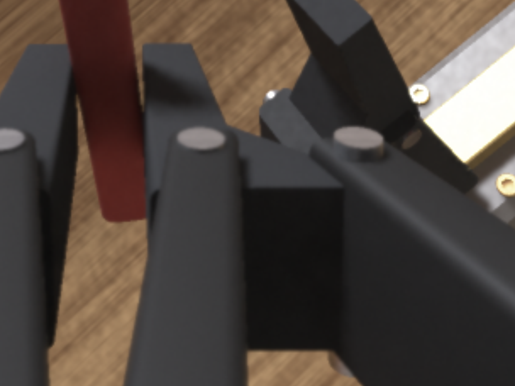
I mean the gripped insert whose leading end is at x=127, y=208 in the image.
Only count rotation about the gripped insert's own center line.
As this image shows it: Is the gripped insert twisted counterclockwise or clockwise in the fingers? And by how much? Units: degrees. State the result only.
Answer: 4° counterclockwise
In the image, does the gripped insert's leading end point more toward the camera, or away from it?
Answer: away
